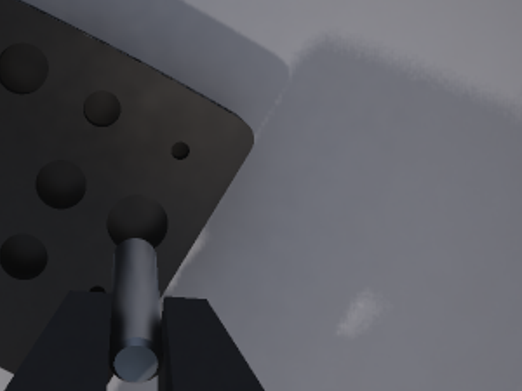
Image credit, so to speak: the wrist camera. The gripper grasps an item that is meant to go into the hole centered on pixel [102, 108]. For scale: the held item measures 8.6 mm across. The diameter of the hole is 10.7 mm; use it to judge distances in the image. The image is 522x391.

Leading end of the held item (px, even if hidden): [134, 255]
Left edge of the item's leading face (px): [117, 255]
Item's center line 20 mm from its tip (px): [135, 303]
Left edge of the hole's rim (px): [83, 109]
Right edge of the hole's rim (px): [120, 108]
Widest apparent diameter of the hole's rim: 38 px
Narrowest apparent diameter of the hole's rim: 36 px
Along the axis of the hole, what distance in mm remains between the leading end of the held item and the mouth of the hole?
Unclear when looking along the axis: probably 63 to 85 mm. A side view would settle it.
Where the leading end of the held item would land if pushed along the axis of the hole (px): [132, 179]
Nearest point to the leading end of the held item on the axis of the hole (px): [89, 154]
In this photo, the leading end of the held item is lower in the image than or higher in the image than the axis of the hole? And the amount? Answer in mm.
Lower, 20.9 mm
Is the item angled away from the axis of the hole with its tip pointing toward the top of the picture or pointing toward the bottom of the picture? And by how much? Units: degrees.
Up, 6 deg
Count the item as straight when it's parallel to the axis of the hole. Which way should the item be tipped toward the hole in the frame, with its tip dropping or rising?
dropping
